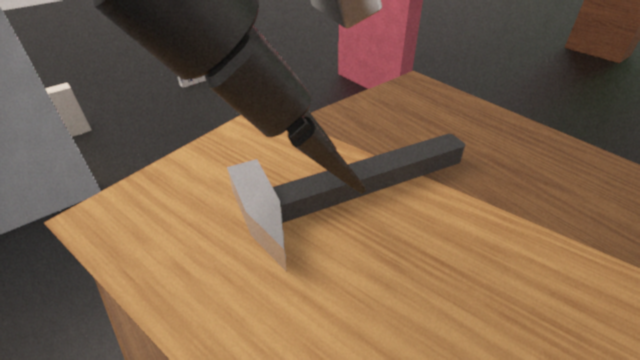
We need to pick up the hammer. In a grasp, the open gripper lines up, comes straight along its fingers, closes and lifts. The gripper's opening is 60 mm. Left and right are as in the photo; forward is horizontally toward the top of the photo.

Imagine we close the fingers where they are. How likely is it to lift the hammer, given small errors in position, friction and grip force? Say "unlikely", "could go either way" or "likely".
unlikely
